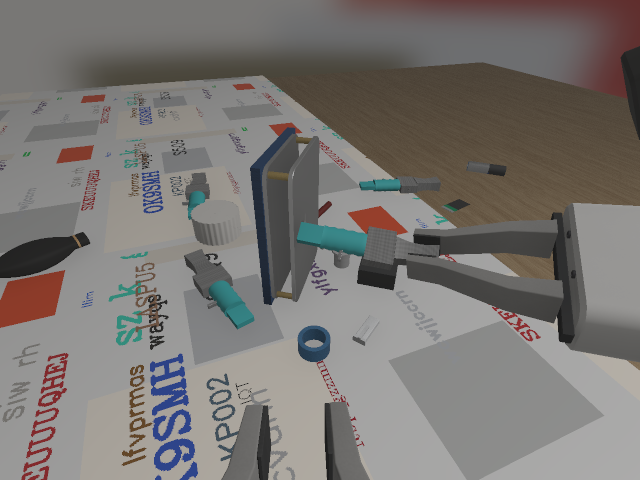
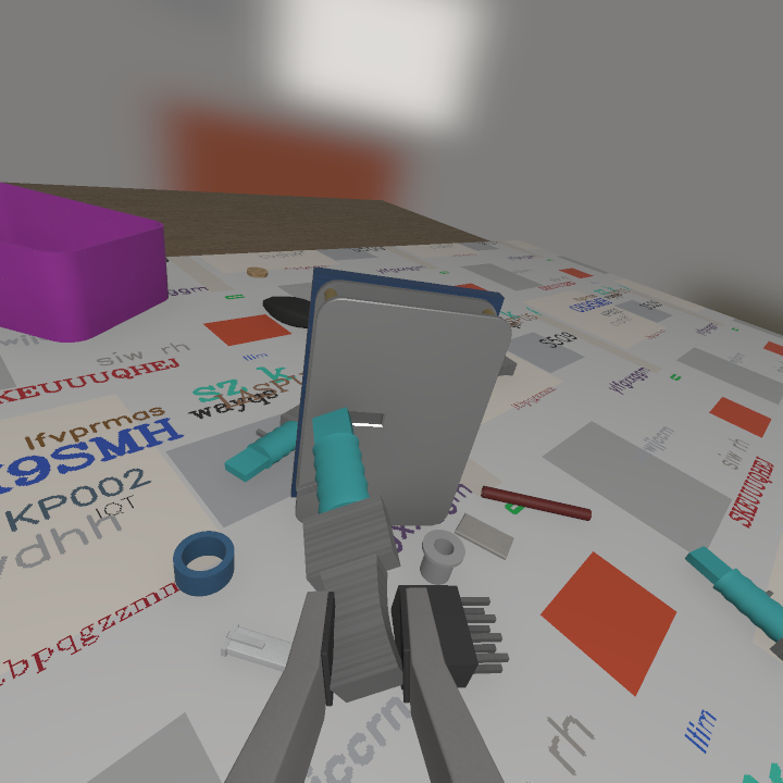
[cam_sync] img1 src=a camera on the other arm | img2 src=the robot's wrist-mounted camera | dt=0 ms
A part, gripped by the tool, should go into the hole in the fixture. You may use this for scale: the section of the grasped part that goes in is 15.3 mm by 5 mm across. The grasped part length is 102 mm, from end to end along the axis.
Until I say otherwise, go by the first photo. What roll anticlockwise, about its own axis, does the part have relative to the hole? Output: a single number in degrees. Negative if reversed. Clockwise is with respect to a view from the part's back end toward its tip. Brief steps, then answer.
Across its tip, its midline runs from (296,240) to (301,223)
Matched to the hole, that would run from (296,237) to (300,226)
So it's rolled about 27° anticlockwise
=> 27
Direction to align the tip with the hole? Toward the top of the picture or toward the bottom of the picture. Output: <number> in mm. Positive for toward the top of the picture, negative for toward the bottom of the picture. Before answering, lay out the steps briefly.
Tip at (298,232), hole at (302,223)
Gap along the axis ≈ 0.9 mm
Pushed straight in, it lands at (297,231)
Its miss has a component of 9.6 px toward the bottom of the picture
Scale that way ≈ 1.31 px/mm
Offset = 9.6 / 1.31 = 7.3 mm
=> 7.3
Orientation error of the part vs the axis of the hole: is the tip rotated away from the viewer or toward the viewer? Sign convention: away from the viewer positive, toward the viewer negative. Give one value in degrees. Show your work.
If it were straight, the part would be seen about 77° from end-on
It's seen about 83° from end-on
Its back end leans 83 - 77 = 6° away from the viewer, so its tip points toward the viewer
=> -6
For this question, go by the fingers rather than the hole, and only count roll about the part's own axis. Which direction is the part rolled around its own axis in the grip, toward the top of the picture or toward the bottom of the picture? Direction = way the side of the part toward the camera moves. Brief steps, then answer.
Across its tip, its midline runs from (296,240) to (301,223)
Square in the fingers, that would run from (296,239) to (301,225)
So it's rolled about 14° toward the bottom of the picture
=> down
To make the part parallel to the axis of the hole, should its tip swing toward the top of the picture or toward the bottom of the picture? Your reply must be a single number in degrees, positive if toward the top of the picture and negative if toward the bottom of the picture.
-3
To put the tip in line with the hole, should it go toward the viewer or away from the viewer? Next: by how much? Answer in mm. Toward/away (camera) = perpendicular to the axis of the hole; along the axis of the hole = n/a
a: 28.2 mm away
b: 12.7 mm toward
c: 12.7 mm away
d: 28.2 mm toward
c
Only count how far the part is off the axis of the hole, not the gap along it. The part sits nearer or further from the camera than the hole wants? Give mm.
Nearer, 12.7 mm.
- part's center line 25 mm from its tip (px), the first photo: (331,238)
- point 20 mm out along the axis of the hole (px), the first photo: (327,226)
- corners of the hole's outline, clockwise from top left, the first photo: (305,214), (305,220), (300,231), (300,225)
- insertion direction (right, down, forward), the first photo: [-0.97, -0.15, 0.18]
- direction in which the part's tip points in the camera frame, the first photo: [-0.98, -0.20, 0.06]
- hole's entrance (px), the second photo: (364,419)
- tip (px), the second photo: (331,416)
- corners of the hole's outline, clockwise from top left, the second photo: (347,412), (383,415), (381,425), (345,423)
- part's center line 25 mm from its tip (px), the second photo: (337,460)
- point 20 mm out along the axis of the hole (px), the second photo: (370,448)
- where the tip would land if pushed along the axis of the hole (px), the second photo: (331,415)
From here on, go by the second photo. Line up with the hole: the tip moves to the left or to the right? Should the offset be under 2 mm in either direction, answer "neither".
right
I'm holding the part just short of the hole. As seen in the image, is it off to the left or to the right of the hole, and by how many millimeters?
To the left, 13.9 mm
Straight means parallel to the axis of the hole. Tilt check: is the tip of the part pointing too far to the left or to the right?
left
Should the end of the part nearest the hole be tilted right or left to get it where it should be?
right
